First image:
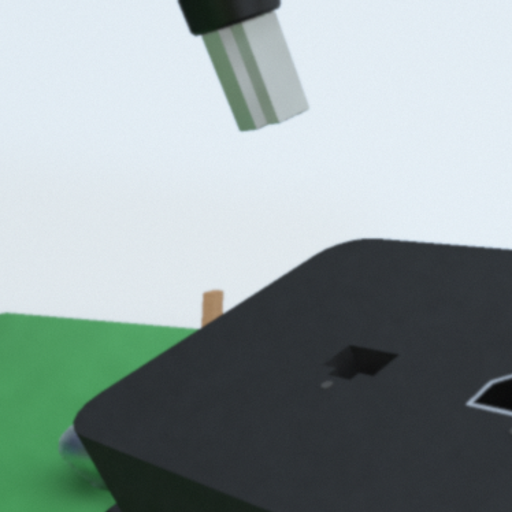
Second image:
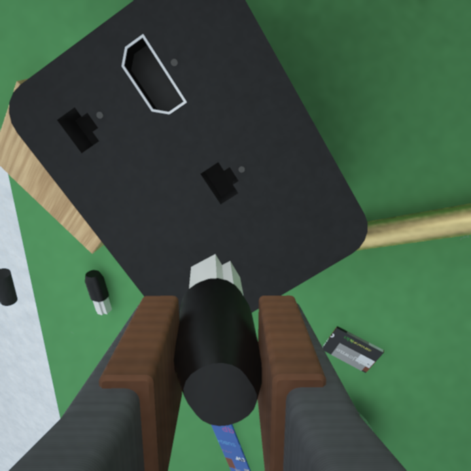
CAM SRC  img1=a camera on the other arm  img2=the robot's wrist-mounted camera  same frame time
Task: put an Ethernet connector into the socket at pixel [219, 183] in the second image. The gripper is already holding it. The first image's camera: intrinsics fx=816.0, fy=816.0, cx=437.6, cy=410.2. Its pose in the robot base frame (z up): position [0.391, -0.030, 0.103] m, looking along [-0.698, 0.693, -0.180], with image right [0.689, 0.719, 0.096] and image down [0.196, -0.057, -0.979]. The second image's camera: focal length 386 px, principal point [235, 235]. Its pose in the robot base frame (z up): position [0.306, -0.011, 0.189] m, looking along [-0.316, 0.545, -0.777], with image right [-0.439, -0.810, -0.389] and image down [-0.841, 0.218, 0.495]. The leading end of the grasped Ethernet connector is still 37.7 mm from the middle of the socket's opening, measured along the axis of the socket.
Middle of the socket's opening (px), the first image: [360, 359]
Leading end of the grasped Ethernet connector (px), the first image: [274, 119]
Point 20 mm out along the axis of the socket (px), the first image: [326, 251]
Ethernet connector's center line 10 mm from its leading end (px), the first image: [250, 55]
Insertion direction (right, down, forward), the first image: [0.22, 0.81, 0.54]
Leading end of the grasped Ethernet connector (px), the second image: [215, 279]
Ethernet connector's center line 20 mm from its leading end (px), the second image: [217, 324]
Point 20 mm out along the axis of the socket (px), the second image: [218, 194]
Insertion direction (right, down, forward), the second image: [-0.03, -0.27, 0.96]
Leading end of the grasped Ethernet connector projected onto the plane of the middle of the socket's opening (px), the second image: [217, 236]
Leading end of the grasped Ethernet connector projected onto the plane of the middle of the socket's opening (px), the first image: [340, 320]
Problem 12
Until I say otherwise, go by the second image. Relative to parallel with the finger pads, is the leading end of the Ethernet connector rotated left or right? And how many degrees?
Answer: 3° left
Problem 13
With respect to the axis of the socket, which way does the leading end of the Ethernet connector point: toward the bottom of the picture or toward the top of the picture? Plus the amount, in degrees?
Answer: 3° up
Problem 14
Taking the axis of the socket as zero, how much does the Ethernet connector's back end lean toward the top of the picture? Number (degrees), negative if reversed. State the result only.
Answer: -3
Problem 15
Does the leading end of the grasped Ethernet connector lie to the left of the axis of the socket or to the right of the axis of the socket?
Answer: Left
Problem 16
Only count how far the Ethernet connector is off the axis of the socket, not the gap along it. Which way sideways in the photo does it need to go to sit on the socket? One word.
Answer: right
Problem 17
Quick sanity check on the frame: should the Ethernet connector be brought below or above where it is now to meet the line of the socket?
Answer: Above
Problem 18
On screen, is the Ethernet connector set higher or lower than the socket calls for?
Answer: lower
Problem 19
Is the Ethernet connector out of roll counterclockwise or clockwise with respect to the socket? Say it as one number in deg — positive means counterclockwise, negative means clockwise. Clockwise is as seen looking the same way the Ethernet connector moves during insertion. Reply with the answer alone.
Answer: -4
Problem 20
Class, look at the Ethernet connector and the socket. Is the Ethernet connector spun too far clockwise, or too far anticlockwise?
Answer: clockwise
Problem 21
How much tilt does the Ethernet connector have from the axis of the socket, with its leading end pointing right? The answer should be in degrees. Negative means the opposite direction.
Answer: -3
